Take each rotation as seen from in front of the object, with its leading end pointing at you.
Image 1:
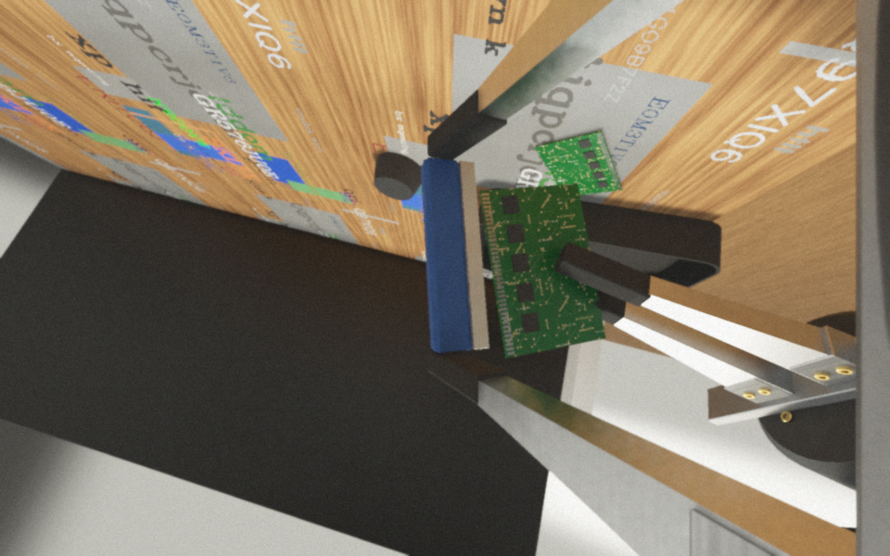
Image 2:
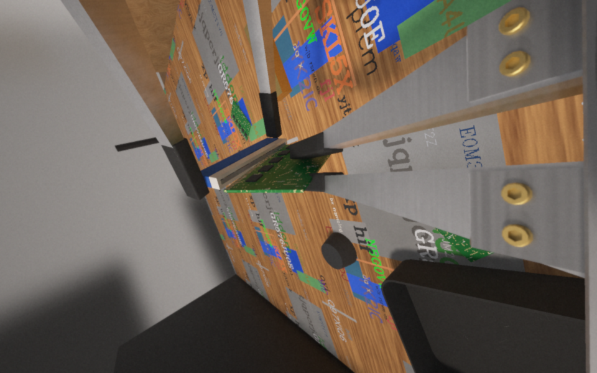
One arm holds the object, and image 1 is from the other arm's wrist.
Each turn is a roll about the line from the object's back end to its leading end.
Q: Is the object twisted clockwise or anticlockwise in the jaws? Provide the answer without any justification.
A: Clockwise
